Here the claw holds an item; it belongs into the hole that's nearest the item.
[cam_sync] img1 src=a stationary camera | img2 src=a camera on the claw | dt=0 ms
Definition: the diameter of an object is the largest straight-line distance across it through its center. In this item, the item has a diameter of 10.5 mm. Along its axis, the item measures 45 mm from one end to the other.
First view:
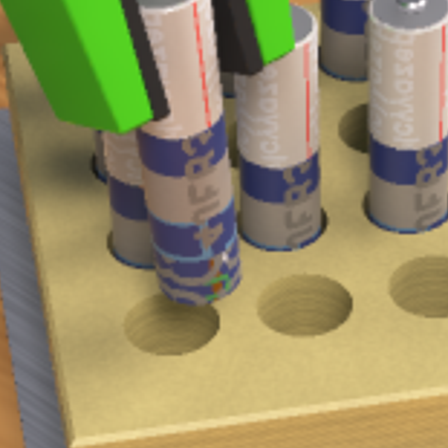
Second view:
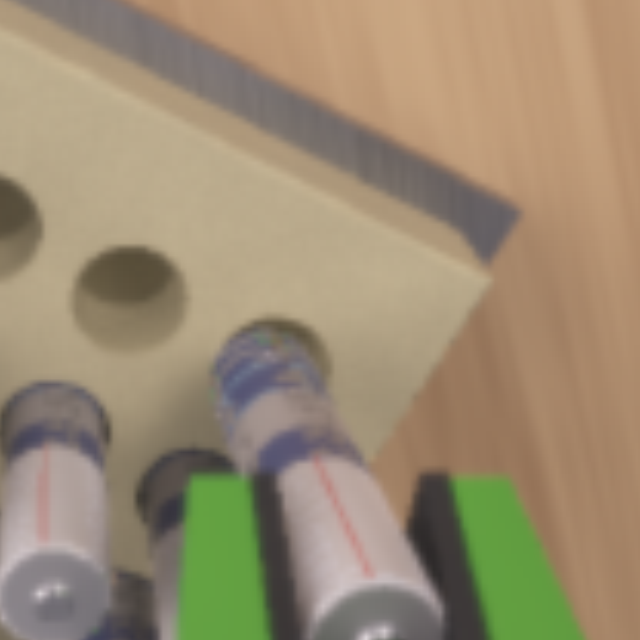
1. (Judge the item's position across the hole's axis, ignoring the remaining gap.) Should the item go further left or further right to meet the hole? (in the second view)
right
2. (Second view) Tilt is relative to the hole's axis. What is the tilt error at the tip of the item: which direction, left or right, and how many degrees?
Left, 3°
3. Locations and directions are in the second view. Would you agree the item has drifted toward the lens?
Yes
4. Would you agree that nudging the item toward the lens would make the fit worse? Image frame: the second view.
Yes
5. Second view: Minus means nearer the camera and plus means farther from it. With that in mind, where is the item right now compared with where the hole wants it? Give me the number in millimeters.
-3.9 mm
